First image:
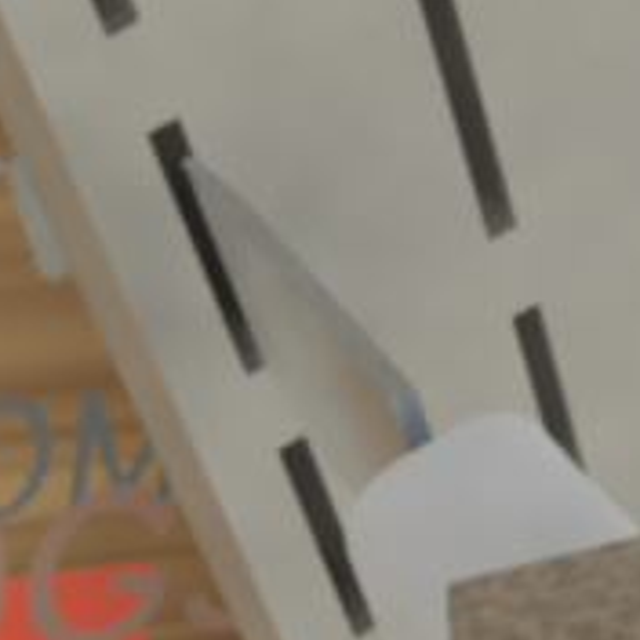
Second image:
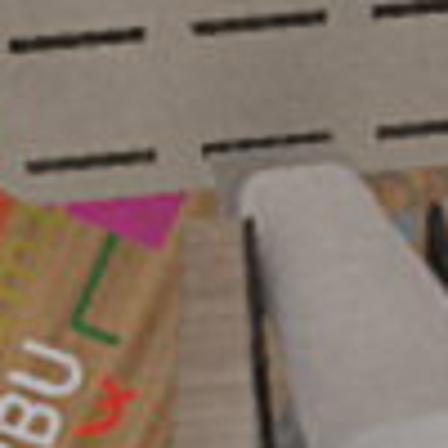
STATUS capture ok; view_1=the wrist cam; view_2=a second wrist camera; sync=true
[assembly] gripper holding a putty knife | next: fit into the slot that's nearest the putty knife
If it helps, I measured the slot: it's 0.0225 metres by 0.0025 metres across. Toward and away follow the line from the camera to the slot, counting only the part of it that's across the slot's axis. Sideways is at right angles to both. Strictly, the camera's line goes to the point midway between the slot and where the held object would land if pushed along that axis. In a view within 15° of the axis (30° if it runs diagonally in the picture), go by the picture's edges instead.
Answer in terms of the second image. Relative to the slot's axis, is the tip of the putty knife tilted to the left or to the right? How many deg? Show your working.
Tip at [269, 149]
50 mm back along its center line: [325, 258]
If it were straight, that would be at [326, 258]
The difference has a component of 0.6 px to the left
At about 8.39 px/mm, that's 0.6 / 8.39 = 0.1 mm
Its tail end leans asin(0.1 / 50) = 0° that way
Answer: 0 degrees
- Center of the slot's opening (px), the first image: [214, 253]
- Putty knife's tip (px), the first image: [234, 274]
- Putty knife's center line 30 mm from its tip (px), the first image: [439, 514]
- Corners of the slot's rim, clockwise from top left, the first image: [146, 133], [178, 116], [276, 361], [246, 377]
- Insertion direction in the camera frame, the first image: [-0.44, -0.55, 0.71]
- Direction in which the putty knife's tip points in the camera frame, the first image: [-0.44, -0.55, 0.72]
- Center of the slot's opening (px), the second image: [267, 144]
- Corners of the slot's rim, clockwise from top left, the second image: [201, 143], [332, 131], [333, 145], [202, 157]
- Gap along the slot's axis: 3.4 mm
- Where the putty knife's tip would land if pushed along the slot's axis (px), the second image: [266, 144]
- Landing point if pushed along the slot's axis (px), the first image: [214, 251]
